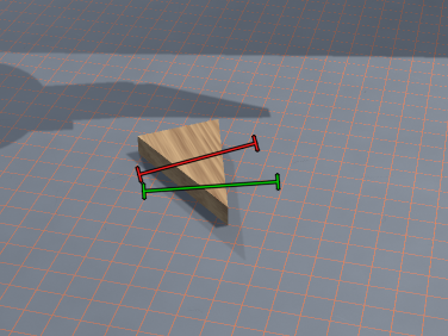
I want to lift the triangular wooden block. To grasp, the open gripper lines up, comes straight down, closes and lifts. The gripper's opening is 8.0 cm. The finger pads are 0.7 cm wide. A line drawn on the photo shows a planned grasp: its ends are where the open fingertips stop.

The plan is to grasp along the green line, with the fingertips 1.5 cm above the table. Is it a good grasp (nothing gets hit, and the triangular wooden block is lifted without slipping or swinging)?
No
